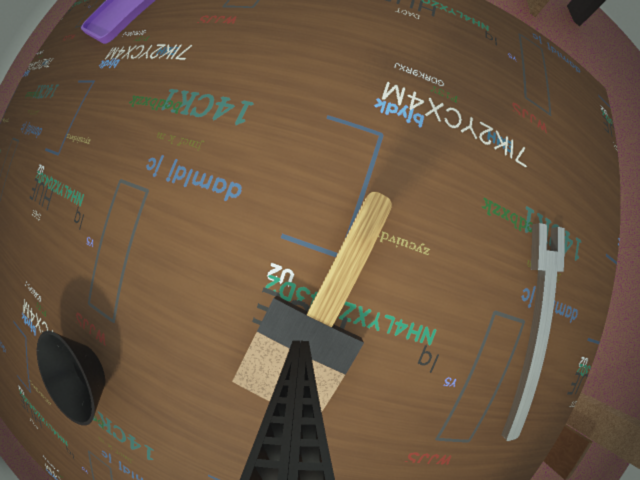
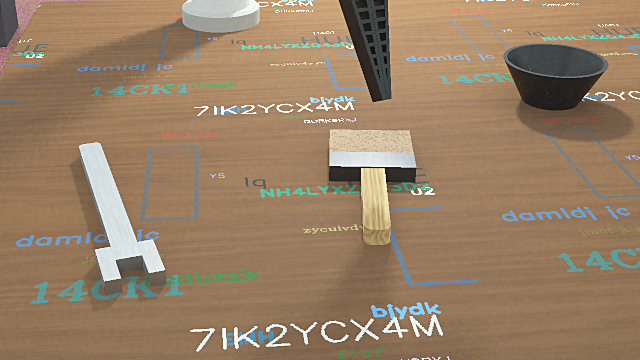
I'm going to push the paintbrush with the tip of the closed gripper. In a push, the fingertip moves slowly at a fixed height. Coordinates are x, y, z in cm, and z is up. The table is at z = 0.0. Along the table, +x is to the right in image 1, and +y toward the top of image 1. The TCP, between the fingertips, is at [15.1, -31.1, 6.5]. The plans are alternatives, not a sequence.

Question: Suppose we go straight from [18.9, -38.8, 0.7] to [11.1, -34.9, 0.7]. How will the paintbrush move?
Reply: It slides, and turns clockwise by about 35° (seen from above).

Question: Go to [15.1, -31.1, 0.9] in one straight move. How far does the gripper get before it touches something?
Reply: About 4.9 cm

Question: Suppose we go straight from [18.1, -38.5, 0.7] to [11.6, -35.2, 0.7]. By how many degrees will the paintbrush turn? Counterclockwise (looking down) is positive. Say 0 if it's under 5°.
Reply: -30

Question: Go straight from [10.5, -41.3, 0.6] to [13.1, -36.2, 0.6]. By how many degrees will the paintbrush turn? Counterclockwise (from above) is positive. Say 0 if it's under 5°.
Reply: 0

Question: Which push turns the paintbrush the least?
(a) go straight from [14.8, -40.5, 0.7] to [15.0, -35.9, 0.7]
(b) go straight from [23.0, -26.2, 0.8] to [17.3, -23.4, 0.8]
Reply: (a)

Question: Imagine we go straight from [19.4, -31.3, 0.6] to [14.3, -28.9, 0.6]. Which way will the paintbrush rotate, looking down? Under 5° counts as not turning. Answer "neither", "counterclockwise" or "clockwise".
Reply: counterclockwise

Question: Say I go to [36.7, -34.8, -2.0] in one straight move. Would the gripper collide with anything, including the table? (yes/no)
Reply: yes

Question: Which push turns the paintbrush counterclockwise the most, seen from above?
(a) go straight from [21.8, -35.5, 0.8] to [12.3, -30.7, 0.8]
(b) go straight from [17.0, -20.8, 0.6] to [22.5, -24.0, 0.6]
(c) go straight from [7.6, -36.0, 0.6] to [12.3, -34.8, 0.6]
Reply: (c)

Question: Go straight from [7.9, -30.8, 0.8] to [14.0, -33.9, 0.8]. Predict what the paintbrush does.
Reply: It slides, and turns counterclockwise by about 20° (seen from above).

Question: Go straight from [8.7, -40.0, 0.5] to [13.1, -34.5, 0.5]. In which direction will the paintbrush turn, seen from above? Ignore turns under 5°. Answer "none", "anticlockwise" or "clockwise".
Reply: none
